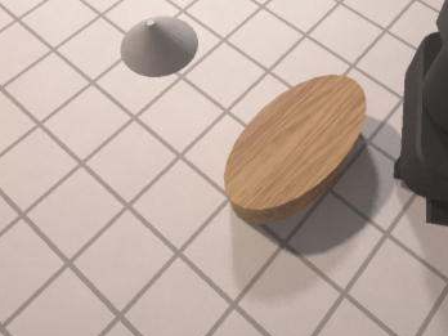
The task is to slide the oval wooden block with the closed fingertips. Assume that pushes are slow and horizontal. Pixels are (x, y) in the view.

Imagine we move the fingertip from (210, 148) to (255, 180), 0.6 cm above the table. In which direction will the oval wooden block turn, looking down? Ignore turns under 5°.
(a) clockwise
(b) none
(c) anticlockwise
c
